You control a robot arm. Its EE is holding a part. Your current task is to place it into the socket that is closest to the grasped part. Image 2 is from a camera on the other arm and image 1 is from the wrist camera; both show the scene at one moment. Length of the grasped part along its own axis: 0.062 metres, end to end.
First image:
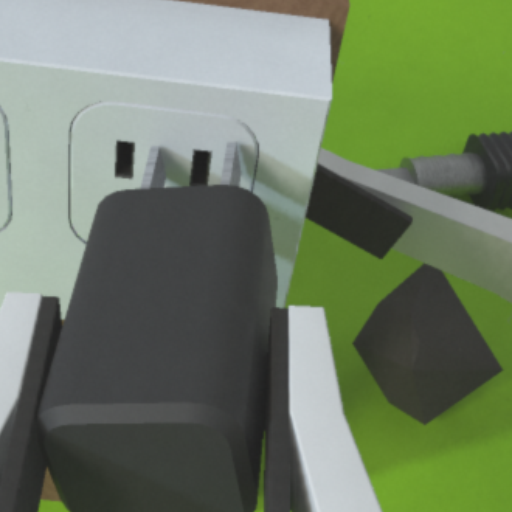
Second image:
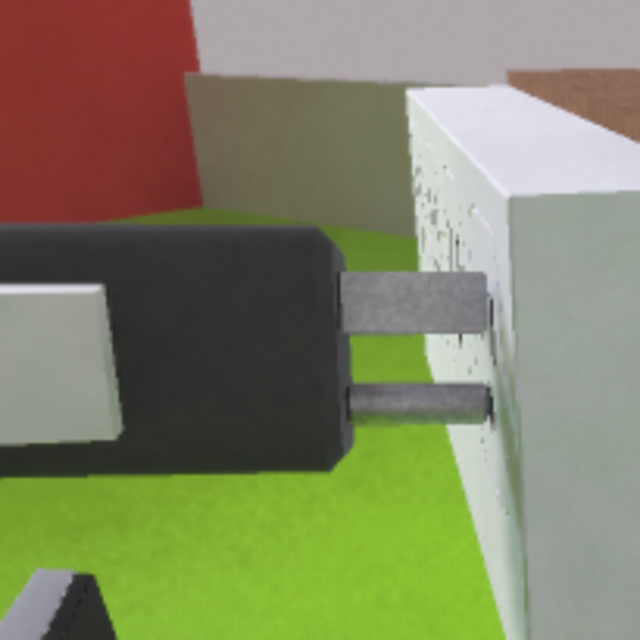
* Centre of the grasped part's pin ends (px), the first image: (201, 183)
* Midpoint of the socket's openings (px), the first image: (160, 187)
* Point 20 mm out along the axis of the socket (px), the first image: (150, 270)
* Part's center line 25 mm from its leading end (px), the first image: (182, 284)
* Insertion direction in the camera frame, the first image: [0.04, -0.74, 0.67]
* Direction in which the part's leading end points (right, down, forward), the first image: [0.09, -0.71, 0.70]
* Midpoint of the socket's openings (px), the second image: (488, 359)
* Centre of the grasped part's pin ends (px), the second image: (486, 351)
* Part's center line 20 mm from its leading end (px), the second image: (307, 352)
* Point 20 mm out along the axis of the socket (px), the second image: (319, 370)
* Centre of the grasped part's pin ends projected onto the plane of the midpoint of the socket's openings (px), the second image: (493, 350)
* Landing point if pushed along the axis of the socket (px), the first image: (201, 179)
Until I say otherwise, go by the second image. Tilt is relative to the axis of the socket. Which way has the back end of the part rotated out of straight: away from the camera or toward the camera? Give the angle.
Away from the camera, 3°
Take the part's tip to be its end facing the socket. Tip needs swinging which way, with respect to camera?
Away from the camera.
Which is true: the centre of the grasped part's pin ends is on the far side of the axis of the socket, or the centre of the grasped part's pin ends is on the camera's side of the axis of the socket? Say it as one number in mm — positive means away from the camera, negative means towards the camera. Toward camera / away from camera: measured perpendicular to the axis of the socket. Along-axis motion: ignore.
-7.2
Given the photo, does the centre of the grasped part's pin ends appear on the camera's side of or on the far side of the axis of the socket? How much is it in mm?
7.2 mm to the camera's side
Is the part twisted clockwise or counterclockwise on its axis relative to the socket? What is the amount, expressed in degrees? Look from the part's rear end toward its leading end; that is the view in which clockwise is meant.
15° counterclockwise
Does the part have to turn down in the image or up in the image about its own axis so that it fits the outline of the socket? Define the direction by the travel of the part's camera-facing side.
Down
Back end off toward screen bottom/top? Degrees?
Toward screen top, 3°
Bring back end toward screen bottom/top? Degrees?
Toward screen bottom, 3°
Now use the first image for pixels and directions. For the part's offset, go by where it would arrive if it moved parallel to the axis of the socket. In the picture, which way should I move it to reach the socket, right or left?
left
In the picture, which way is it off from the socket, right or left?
right
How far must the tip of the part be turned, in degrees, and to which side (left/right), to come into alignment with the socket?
4 degrees, left
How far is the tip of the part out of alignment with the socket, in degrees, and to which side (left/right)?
4 degrees, right
